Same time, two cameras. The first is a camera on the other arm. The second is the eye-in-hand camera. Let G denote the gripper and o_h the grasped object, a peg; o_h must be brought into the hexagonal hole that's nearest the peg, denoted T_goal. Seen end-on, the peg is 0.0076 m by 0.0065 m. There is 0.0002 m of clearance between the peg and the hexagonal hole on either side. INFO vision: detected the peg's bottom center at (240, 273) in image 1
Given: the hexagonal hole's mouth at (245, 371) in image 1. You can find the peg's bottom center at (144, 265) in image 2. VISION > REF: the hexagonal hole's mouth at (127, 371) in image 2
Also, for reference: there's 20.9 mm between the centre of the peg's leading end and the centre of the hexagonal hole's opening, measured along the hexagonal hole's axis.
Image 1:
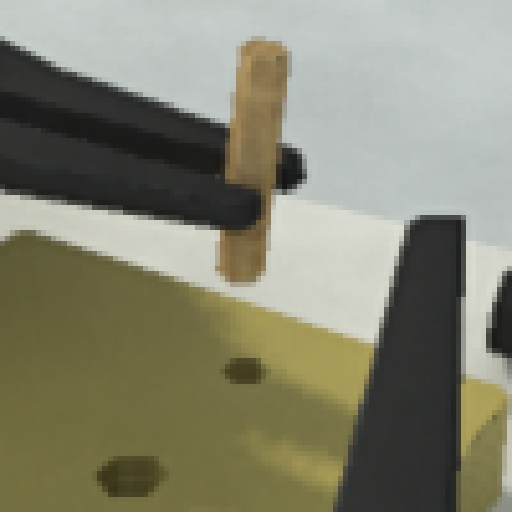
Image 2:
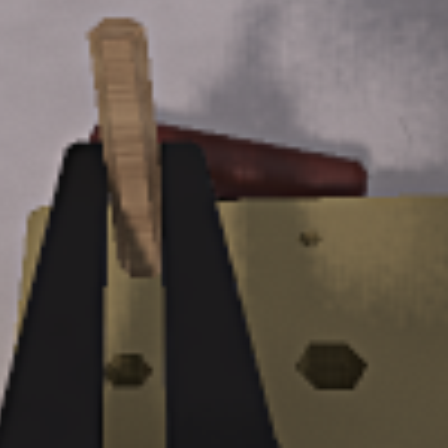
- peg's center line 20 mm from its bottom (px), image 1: (252, 161)
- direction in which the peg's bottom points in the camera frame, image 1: [-0.17, 0.87, 0.47]
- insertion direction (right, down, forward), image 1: [-0.07, 0.87, 0.49]
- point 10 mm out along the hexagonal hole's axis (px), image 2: (124, 324)
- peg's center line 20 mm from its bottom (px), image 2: (130, 150)
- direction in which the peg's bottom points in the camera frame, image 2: [0.10, 0.84, 0.53]
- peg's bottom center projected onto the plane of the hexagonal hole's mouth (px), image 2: (148, 365)
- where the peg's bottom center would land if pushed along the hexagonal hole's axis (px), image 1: (240, 383)
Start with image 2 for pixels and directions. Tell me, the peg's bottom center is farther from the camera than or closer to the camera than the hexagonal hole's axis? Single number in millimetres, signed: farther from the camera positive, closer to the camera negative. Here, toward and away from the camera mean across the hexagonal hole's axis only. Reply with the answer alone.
1.0
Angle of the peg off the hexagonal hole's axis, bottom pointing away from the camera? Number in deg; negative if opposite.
-5
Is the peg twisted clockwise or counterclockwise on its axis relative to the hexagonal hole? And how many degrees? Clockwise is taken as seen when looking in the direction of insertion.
Hard to tell from this view: somewhere between 13° clockwise and 16° counterclockwise. A closer look or another angle would help.
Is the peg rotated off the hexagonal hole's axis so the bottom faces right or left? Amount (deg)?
3° right
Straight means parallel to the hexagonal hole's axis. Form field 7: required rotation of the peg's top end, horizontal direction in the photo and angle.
Right, 3°
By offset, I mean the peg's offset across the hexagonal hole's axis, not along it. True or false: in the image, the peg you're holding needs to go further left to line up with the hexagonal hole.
True
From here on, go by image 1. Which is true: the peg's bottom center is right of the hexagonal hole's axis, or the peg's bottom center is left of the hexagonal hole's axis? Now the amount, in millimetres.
0.9 mm left
